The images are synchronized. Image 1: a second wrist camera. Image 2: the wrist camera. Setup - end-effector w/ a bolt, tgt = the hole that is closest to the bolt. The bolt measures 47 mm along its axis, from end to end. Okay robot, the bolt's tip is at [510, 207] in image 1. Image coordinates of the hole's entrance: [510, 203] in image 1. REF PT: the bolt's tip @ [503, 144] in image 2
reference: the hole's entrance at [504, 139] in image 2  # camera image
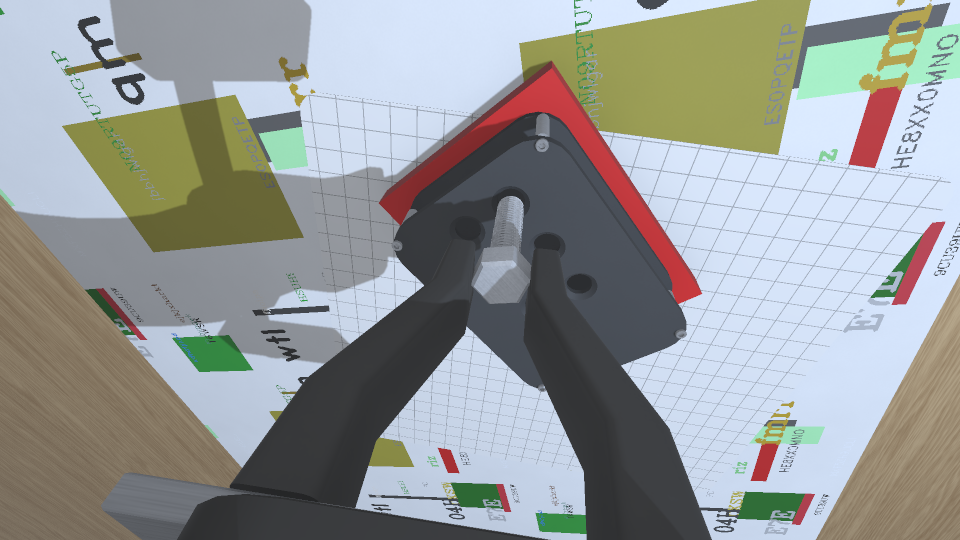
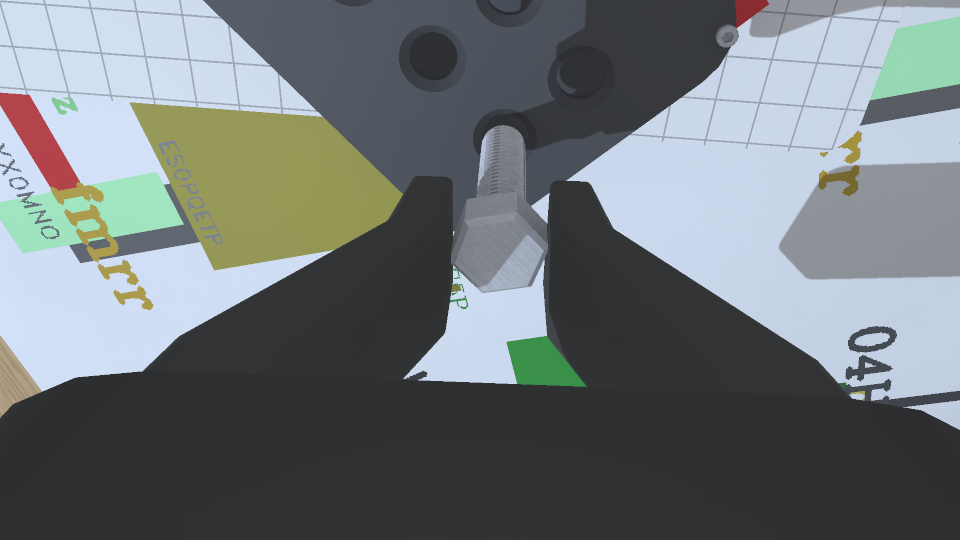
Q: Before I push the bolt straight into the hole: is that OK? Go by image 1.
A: Yes. It's lined up and straight, so guide it straight in.
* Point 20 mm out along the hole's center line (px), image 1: [506, 231]
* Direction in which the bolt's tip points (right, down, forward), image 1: [0.12, -0.58, 0.80]
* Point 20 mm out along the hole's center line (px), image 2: [503, 178]
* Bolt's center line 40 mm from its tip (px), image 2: [499, 236]
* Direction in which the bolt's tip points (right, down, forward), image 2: [0.04, -0.55, 0.83]
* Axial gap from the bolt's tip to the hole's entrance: 2.8 mm
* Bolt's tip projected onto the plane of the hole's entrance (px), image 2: [503, 139]
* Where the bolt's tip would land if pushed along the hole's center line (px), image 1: [511, 203]
